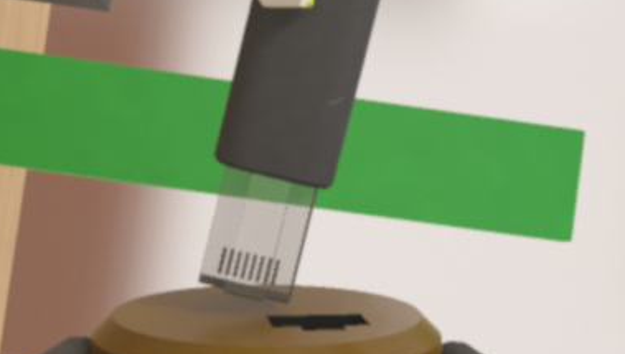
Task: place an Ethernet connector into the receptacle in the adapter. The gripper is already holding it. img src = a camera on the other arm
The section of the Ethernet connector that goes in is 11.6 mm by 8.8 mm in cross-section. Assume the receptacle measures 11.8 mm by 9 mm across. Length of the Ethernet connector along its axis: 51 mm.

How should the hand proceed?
Swing the Ethernet connector's tail end 13.3 degrees left, pivoting on its tip. Twist it 6.6 degrees counterclockwise, as seen from its tail end. Move the Ethernet connector 9.1 mm right and 7.0 mm towards the camera. Then slide it straight in.
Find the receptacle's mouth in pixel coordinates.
(317, 320)
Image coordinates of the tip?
(244, 288)
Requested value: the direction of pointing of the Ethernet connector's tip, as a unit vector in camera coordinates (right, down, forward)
[-0.24, 0.96, 0.11]
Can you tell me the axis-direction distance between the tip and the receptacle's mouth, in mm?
2.6 mm
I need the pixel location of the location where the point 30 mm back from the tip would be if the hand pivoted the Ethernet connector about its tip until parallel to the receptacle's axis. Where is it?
(245, 48)
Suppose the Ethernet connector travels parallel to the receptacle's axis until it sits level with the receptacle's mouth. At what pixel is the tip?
(244, 308)
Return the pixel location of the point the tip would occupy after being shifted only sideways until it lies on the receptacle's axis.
(318, 299)
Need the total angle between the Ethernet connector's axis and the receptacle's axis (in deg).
13.4 degrees
